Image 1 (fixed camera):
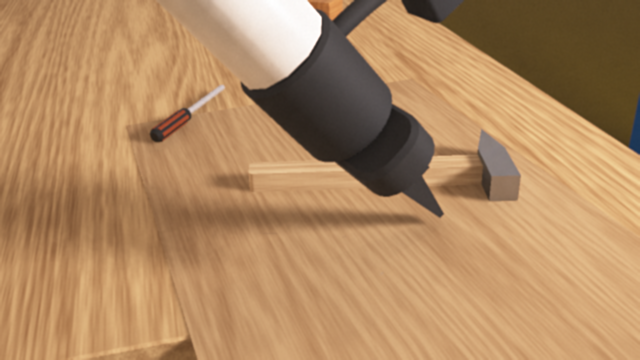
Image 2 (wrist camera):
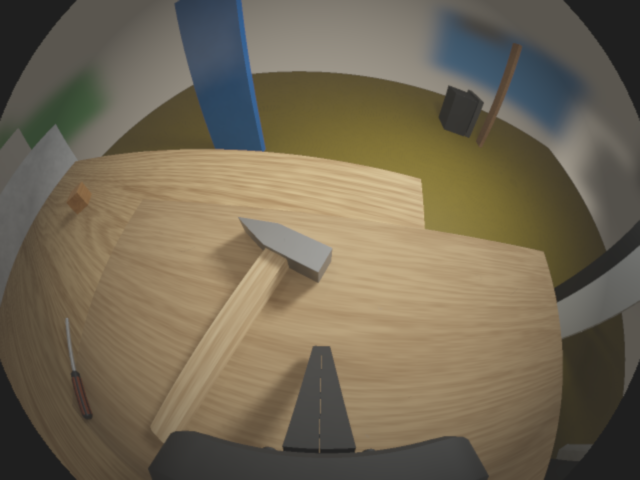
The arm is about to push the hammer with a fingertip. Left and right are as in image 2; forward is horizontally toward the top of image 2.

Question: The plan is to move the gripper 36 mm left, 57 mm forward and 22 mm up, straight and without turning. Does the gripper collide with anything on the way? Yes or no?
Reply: No
